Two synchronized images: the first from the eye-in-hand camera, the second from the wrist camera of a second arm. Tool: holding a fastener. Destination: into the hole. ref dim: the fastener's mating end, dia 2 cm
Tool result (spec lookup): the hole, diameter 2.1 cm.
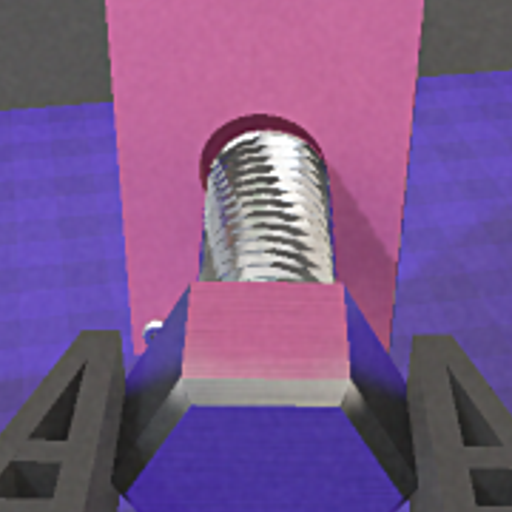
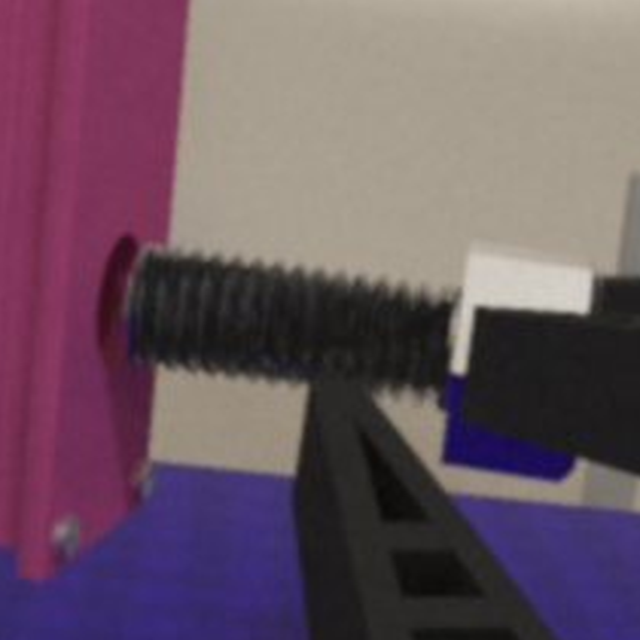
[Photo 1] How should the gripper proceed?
Tilt the fastener's tail end 4 degrees left, pivoting on its tip. Shift the fastener 1.2 mm left. Then guide it straight in.
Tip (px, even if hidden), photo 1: (268, 182)
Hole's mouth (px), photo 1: (262, 173)
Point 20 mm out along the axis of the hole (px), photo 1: (252, 239)
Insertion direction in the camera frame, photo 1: [0.09, -0.63, 0.77]
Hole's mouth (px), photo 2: (120, 300)
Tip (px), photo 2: (136, 303)
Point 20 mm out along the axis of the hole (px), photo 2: (243, 318)
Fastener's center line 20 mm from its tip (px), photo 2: (262, 321)
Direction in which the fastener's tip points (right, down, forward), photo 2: [-0.94, -0.15, 0.30]
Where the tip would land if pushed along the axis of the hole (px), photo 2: (122, 301)
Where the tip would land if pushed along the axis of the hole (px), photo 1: (269, 175)
